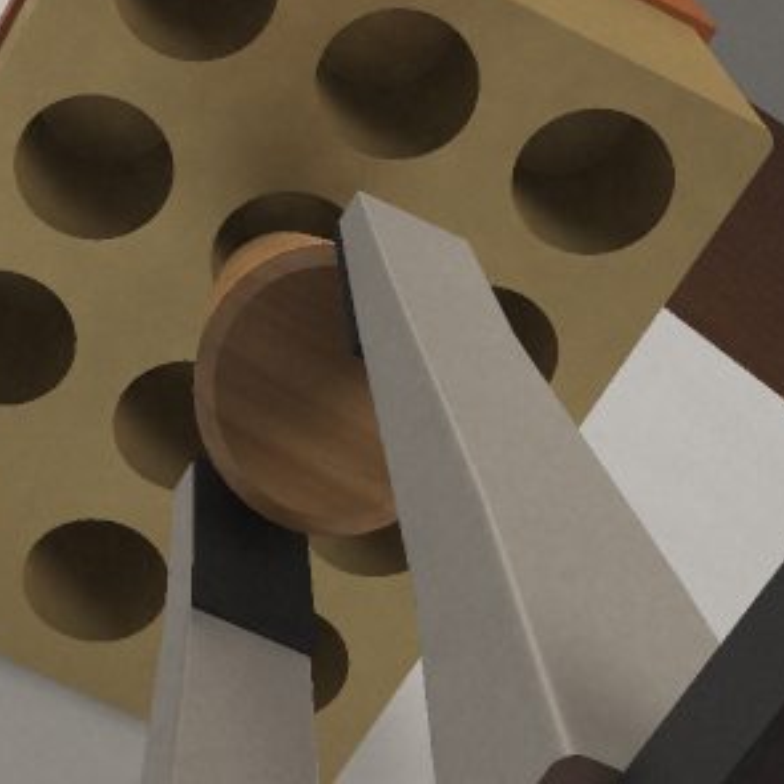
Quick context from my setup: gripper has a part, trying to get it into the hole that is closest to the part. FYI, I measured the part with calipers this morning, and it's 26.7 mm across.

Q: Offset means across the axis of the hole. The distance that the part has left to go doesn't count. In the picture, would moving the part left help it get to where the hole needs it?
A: No
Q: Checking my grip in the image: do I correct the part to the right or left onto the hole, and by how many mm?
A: Right, 0.8 mm
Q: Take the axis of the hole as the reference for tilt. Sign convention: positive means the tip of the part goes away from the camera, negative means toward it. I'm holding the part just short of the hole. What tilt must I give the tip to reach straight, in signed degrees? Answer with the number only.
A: -30
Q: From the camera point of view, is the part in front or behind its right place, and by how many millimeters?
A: Behind, 1.4 mm
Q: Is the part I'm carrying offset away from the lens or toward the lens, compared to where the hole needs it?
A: It's offset away from the lens.
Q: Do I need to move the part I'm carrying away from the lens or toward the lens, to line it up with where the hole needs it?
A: I need to move it toward the lens.
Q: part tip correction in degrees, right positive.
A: 2
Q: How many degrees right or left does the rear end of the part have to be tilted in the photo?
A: 2° left.
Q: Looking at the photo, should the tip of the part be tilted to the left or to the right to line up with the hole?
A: To the right.
